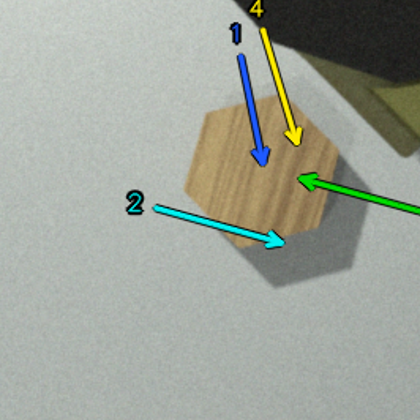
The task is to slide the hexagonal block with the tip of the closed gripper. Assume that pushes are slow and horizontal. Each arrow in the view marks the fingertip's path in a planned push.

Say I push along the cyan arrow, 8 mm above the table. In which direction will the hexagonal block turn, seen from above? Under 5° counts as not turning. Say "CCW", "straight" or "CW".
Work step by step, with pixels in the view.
The push goes from (156, 208) to (281, 242).
In the view, it goes mostly right.
The center of mass is at (263, 171).
The push's line passes below the center of mass.
Pushing right, below the center of mass, turns it counterclockwise.
Answer: CCW
